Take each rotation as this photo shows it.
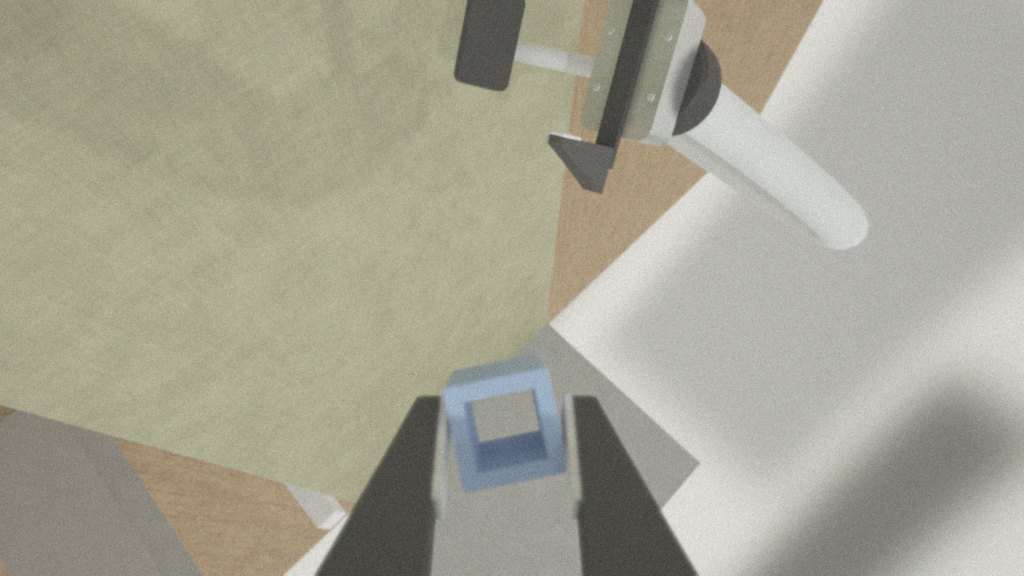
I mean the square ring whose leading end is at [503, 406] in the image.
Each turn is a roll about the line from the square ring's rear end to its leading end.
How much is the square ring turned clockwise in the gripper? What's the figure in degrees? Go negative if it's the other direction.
-11

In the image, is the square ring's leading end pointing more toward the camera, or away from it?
Away

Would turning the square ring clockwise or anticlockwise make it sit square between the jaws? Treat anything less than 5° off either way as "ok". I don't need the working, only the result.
Clockwise
